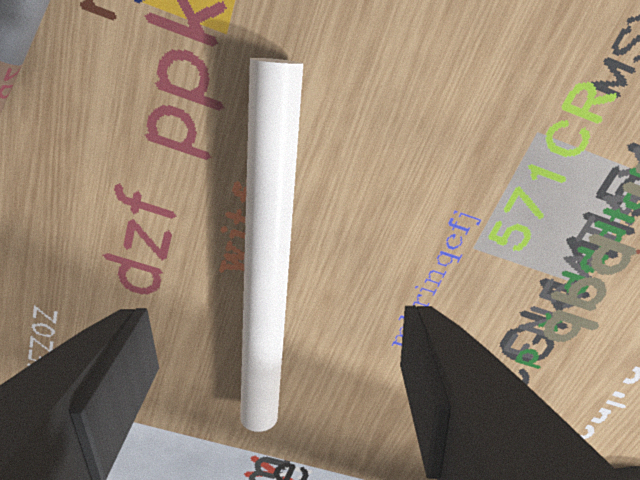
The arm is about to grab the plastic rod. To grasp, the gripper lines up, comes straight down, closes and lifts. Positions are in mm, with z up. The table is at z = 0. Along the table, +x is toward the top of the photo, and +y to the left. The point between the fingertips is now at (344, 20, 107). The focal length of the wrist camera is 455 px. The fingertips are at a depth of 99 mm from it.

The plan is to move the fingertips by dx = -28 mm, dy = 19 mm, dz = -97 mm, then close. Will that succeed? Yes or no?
Yes
